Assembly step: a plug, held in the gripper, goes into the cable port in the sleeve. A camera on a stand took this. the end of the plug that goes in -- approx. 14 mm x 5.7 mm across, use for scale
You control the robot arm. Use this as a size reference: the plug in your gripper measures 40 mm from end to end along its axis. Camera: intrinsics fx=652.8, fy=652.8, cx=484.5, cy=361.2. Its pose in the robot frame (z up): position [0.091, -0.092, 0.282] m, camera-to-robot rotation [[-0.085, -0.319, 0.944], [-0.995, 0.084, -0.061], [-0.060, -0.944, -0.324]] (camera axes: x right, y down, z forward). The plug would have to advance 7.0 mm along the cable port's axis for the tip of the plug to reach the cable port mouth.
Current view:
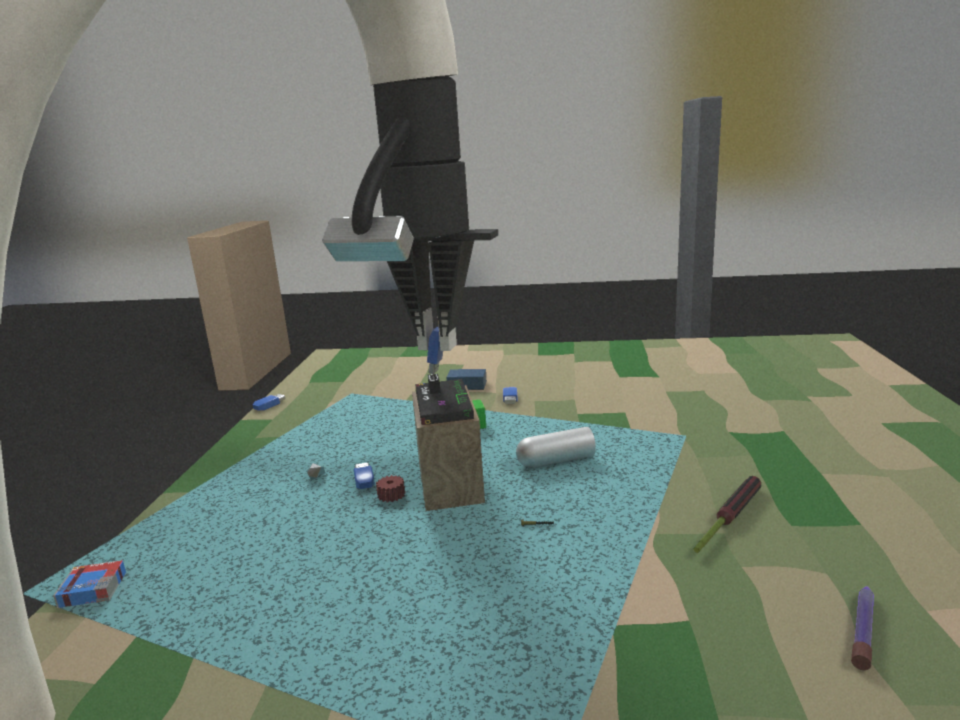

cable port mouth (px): (433, 377)
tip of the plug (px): (433, 371)
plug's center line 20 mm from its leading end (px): (435, 350)
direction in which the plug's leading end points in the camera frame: [-0.13, 0.93, 0.35]
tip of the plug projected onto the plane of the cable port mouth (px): (434, 378)
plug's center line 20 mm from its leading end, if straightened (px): (431, 350)
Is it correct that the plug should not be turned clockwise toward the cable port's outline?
Yes
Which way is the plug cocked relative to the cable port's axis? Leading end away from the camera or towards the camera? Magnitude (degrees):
2.9 degrees away
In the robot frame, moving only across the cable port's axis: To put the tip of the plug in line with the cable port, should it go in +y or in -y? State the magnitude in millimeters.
0.5 mm +y
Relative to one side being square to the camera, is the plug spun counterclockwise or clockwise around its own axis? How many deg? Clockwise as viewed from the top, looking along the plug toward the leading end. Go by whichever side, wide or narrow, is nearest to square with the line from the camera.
Can't tell exactly from this view: probably between 23.0 degrees clockwise and 8.0 degrees counterclockwise. I'd look again from closer, or from another side.
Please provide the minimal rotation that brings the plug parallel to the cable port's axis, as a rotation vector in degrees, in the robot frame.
[-11, 3, 0]
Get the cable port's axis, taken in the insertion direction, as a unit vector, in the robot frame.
[0.00, 0.00, -1.00]
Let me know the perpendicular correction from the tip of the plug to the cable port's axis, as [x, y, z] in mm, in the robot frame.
[3.4, 0.5, 0.0]
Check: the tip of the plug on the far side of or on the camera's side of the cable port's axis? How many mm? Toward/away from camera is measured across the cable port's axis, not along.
Can't tell exactly from this view: somewhere between 8.0 mm to the camera's side and 3.0 mm to the far side. I'd look again from closer, or from another side.
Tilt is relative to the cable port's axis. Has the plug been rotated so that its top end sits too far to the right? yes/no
yes
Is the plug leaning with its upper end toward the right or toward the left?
Its upper end is leaning toward the right.
